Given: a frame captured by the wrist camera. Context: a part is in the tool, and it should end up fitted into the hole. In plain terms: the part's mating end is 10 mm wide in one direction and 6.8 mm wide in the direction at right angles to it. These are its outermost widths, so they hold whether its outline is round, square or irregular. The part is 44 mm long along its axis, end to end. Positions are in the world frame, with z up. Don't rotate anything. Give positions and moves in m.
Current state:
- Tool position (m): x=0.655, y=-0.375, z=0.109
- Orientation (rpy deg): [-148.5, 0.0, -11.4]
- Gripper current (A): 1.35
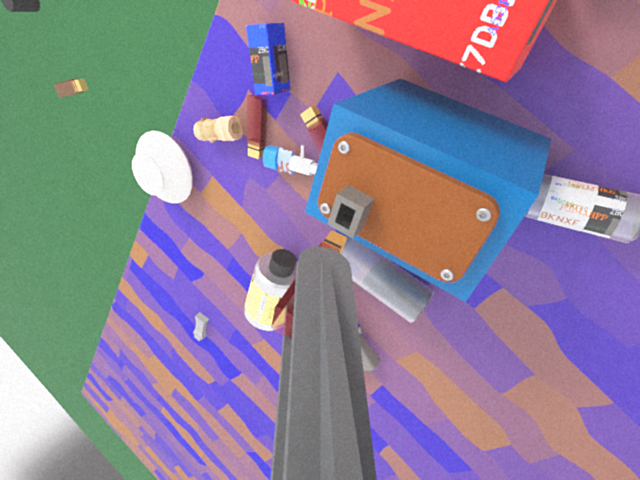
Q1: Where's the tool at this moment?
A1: x=0.655, y=-0.375, z=0.109
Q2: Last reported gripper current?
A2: 1.35 A
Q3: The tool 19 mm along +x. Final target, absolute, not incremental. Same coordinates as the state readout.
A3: x=0.674, y=-0.375, z=0.109
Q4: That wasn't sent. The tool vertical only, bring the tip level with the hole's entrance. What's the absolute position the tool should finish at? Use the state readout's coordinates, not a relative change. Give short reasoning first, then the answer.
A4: Now at x=0.655, y=-0.375, z=0.109
Move by x=0.000, y=0.000, z=-0.012
x: 0.655 + 0.000 = 0.655
y: -0.375 + 0.000 = -0.375
z: 0.109 - 0.012 = 0.097
=> x=0.655, y=-0.375, z=0.097
